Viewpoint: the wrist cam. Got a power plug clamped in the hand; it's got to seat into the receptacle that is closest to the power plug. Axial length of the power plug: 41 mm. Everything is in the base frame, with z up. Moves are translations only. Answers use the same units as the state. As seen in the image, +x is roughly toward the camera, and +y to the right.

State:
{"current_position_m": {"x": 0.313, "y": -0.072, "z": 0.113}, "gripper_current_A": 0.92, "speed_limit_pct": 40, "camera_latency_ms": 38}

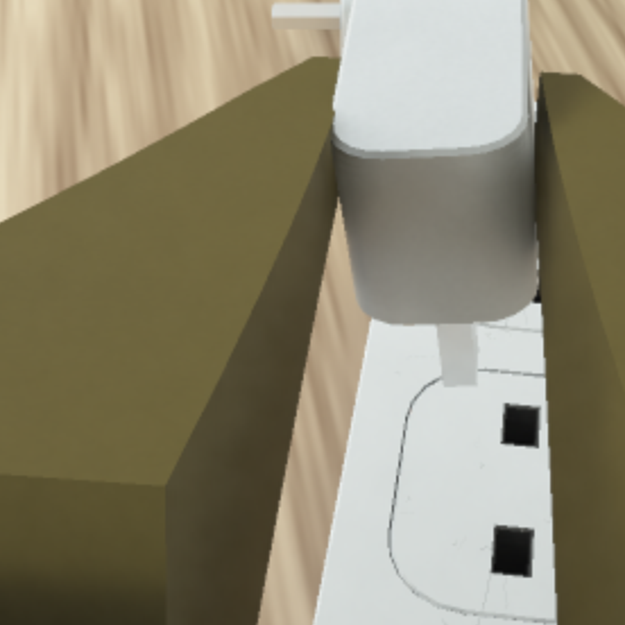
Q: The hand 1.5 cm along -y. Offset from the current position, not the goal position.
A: {"x": 0.000, "y": -0.015, "z": 0.000}
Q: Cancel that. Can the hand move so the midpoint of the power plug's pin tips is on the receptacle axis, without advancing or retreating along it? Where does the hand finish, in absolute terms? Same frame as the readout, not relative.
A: {"x": 0.313, "y": -0.063, "z": 0.113}
